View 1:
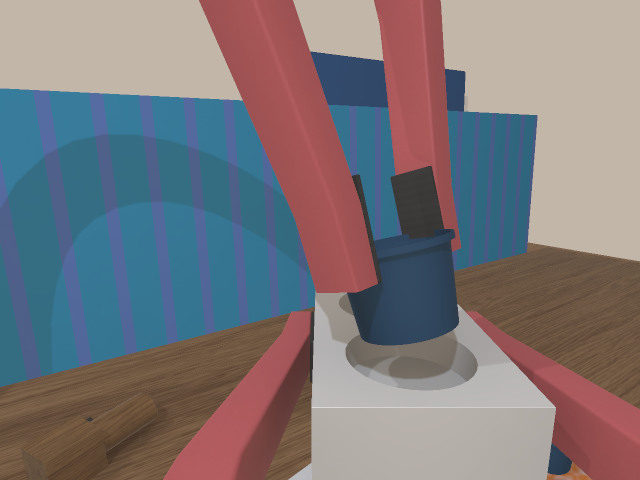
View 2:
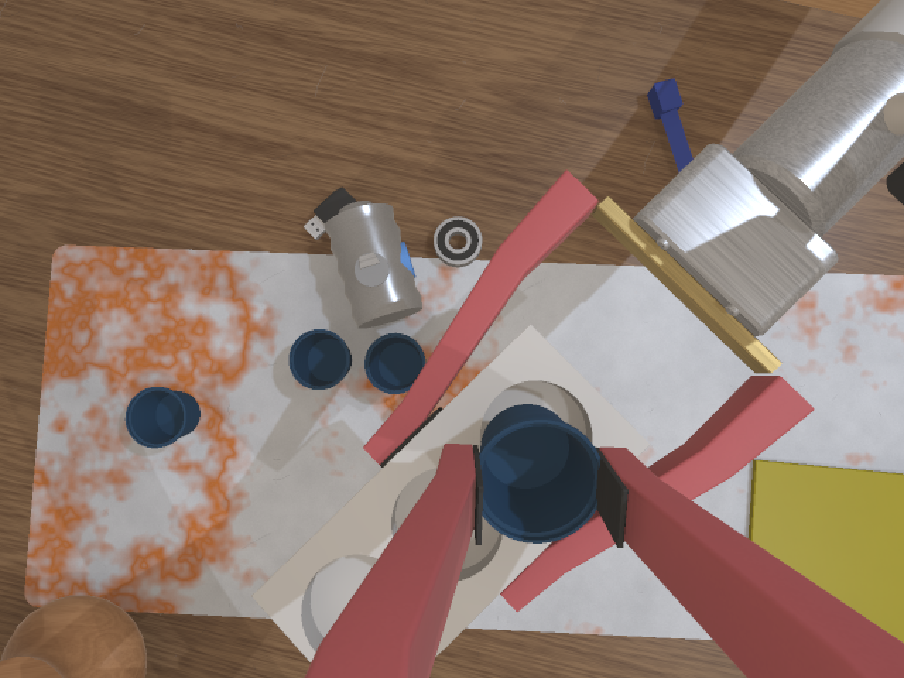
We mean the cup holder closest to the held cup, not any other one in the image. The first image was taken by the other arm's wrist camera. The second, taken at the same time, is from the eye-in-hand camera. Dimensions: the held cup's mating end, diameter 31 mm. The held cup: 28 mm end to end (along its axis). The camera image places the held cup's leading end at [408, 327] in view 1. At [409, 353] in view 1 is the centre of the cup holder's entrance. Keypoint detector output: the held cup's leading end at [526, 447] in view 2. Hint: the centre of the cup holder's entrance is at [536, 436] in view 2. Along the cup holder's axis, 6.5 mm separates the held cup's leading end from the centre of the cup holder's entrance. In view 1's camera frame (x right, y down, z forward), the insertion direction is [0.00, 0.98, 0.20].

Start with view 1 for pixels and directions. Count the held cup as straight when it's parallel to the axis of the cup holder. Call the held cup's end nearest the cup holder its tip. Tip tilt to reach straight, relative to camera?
6° away from the camera.
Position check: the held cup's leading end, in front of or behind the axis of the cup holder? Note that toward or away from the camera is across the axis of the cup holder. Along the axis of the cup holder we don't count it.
behind
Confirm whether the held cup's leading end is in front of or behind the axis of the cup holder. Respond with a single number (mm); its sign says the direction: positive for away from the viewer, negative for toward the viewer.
5.2
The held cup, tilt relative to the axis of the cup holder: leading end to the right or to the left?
right
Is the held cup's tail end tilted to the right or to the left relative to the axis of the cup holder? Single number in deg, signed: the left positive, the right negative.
14
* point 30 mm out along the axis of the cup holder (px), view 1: [413, 259]
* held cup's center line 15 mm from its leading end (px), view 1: [398, 281]
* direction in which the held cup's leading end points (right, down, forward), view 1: [0.21, 0.98, 0.05]
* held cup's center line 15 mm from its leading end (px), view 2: [532, 465]
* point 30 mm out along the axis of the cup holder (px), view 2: [547, 445]
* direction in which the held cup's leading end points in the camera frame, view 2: [0.00, -0.18, 0.98]
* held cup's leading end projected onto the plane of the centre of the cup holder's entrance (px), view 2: [524, 445]
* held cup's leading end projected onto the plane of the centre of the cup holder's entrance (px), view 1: [407, 346]
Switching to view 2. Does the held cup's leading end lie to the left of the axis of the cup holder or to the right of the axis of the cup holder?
left
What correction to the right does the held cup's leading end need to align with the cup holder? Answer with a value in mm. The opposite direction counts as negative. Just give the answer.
4.2
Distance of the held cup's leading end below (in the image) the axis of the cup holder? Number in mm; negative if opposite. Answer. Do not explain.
3.2
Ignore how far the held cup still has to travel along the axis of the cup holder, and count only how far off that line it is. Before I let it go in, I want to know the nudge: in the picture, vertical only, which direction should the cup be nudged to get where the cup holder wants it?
Up
